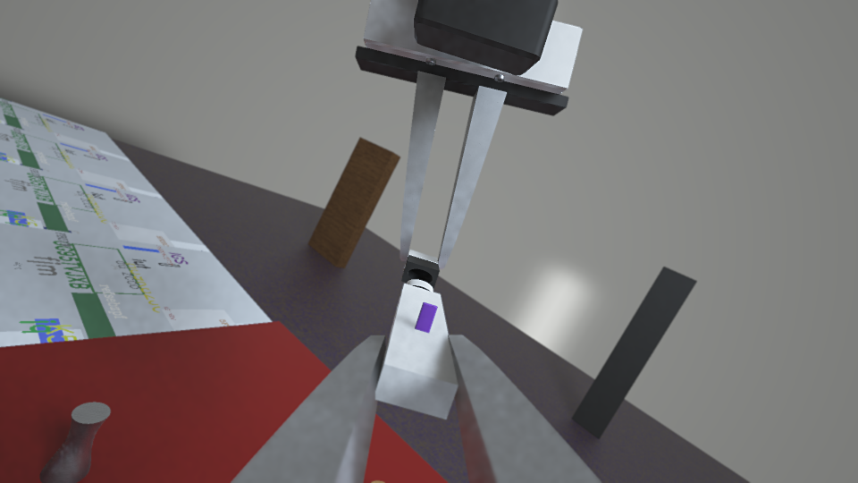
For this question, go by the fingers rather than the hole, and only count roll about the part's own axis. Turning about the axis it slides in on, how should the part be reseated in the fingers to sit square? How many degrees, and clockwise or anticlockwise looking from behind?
17.1 degrees anticlockwise
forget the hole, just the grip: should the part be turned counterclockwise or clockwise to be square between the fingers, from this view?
counterclockwise
